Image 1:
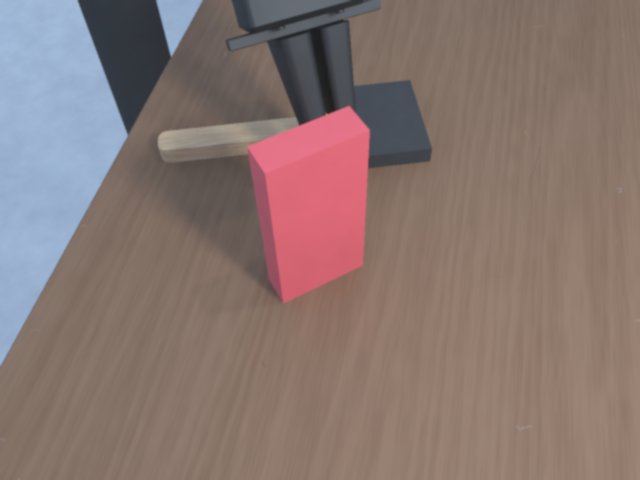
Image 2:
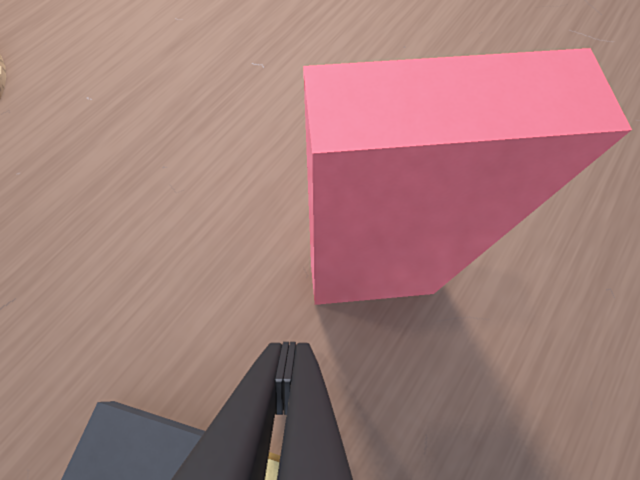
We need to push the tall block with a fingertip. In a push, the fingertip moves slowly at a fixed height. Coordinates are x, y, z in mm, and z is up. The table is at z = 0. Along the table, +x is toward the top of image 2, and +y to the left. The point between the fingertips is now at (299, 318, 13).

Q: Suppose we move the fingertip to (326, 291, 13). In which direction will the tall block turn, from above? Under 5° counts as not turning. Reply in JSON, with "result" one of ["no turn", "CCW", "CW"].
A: {"result": "CW"}

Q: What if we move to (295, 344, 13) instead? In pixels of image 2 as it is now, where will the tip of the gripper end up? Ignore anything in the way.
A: (219, 366)

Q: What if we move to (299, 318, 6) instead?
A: (290, 357)

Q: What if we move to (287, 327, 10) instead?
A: (264, 389)

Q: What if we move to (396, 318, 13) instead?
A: (295, 144)

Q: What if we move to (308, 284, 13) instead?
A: (378, 331)

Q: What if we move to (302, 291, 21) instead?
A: (364, 345)
